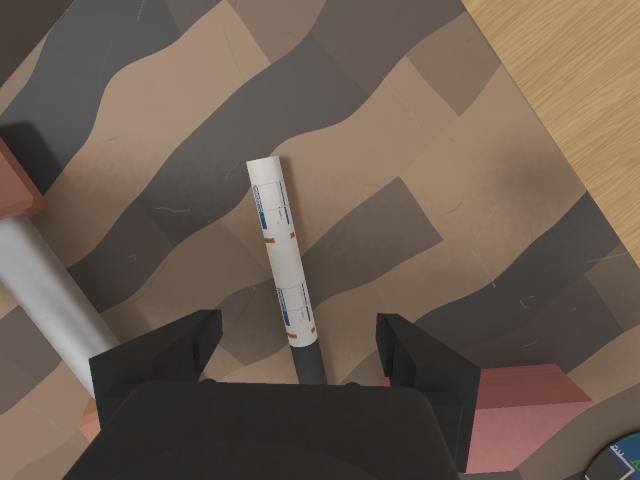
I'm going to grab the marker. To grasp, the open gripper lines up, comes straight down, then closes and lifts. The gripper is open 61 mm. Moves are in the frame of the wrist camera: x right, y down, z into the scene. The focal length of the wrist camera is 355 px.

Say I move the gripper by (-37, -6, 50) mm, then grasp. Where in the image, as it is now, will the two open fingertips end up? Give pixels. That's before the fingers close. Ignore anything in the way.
(178, 290) and (291, 292)

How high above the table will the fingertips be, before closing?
9 mm

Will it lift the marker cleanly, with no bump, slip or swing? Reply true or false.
false

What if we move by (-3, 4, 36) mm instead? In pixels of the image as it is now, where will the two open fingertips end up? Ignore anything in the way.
(235, 313) and (357, 316)

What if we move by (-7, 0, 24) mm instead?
(222, 310) and (353, 313)

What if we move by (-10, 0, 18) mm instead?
(210, 312) and (347, 316)

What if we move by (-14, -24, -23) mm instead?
(163, 266) and (345, 270)

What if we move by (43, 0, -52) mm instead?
(337, 369) and (581, 375)

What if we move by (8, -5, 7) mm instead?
(245, 305) and (391, 308)

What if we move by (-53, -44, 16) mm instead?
(112, 214) and (249, 216)

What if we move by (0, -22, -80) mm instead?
(97, 301) and (449, 309)
